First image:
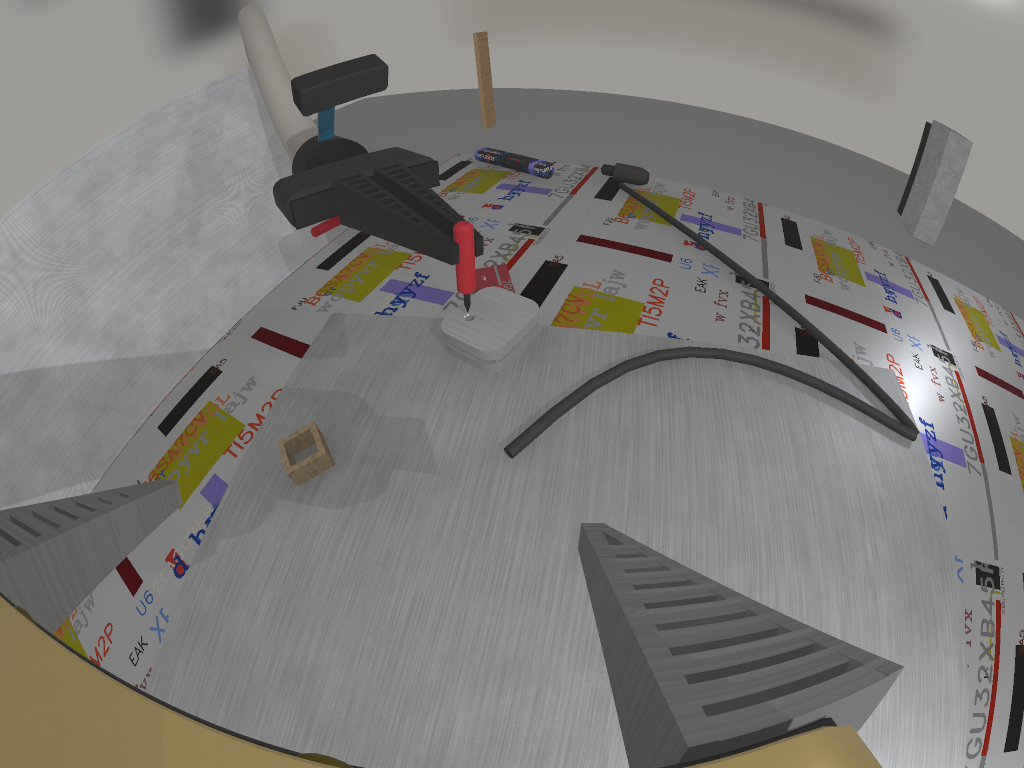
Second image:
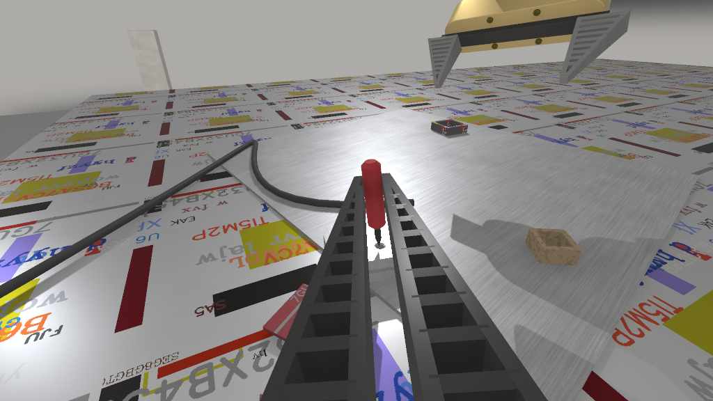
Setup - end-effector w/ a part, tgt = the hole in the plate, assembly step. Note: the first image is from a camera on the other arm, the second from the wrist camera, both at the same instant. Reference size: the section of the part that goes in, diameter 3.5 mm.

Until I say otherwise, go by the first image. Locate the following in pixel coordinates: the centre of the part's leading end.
(467, 312)
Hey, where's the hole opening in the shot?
(469, 317)
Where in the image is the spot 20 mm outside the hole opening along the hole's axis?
(463, 286)
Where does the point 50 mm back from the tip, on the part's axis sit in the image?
(463, 224)
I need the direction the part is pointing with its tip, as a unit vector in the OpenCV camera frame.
[-0.02, 0.71, 0.71]
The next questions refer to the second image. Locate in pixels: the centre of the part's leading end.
(379, 245)
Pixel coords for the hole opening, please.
(380, 245)
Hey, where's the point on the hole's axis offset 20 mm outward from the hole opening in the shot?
(381, 215)
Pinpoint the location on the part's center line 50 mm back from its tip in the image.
(370, 162)
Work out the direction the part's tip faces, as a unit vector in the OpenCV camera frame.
[0.12, 0.87, 0.47]
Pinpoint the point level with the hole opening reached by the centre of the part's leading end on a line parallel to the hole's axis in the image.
(378, 247)
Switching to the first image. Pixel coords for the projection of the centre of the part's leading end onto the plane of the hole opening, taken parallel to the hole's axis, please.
(468, 314)
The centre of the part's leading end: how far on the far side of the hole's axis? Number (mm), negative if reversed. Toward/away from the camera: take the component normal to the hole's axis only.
2.2
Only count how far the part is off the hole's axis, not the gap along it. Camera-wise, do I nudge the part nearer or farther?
nearer
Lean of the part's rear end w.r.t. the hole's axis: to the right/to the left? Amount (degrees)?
Right, 6 degrees
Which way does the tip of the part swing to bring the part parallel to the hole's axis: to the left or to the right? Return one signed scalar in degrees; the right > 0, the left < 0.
6
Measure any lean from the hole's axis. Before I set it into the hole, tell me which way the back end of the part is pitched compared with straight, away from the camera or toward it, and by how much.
Away from the camera by 3°
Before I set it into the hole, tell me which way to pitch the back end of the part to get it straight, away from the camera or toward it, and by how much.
Toward the camera by 3°
